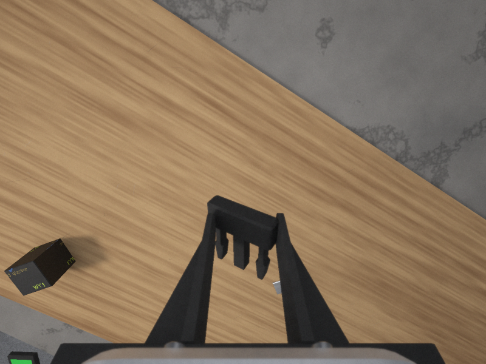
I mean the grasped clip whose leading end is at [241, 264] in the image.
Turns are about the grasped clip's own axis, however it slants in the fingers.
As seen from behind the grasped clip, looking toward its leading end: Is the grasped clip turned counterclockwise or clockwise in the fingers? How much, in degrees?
clockwise, 31°
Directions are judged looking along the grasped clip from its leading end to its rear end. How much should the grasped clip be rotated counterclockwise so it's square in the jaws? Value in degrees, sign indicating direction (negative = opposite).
-31
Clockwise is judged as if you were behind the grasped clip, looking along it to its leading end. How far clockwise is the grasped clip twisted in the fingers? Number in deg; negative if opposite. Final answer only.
31
